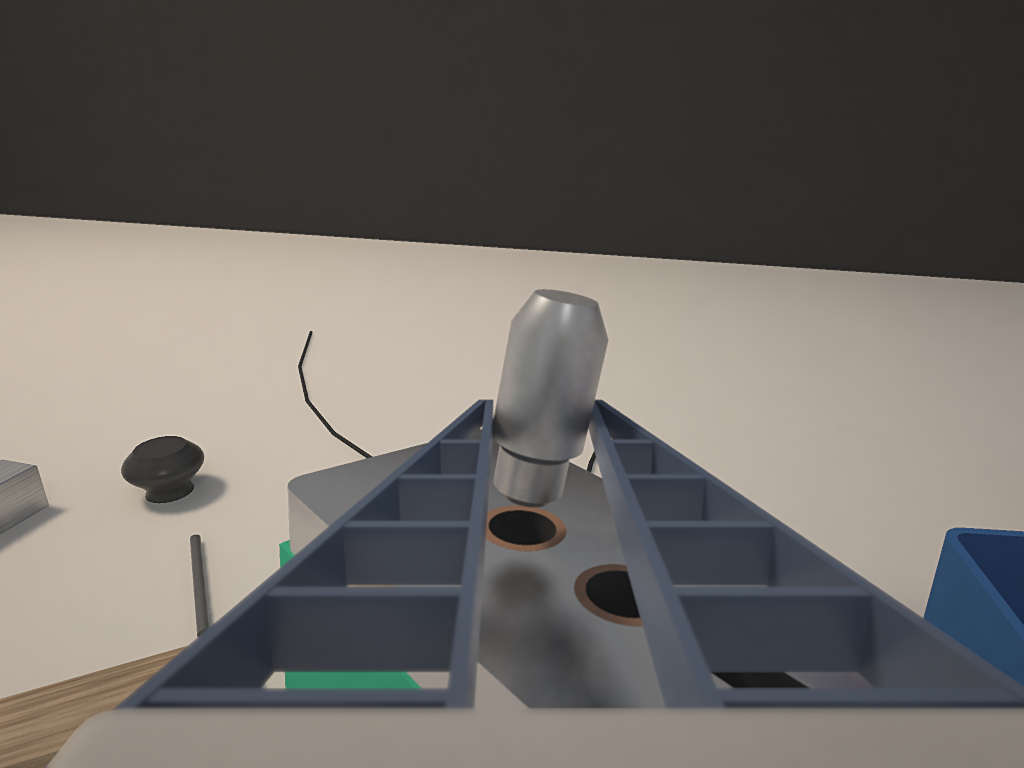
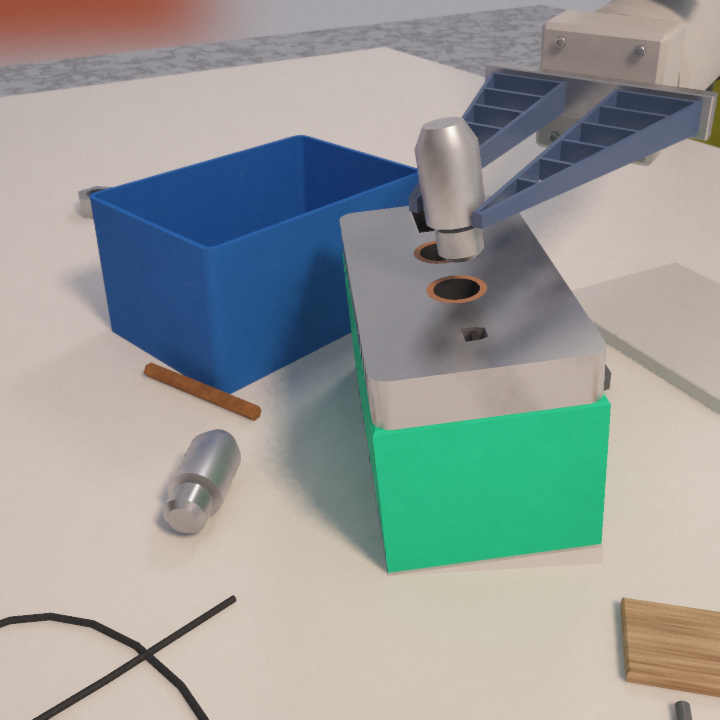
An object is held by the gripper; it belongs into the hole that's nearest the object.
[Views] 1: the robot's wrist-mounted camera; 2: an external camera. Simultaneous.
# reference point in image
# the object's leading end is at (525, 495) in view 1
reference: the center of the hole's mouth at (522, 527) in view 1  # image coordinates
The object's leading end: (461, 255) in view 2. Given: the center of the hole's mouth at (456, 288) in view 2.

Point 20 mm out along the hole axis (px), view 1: (528, 450)
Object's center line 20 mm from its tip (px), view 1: (542, 414)
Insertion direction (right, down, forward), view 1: [-0.07, 0.95, 0.32]
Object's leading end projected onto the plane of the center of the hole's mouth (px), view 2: (463, 283)
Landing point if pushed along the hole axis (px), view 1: (522, 536)

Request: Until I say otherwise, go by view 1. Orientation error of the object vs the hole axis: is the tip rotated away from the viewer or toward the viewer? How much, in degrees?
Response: 1 degree toward

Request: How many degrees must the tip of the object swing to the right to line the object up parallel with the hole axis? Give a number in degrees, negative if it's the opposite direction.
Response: 6

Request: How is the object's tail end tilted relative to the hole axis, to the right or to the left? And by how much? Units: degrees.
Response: 6 degrees right

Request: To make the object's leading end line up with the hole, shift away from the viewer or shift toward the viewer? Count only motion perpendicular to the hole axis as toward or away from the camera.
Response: Away

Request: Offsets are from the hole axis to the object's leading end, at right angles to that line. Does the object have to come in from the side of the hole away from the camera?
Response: No

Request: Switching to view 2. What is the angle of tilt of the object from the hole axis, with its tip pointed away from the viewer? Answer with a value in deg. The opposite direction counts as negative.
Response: -3
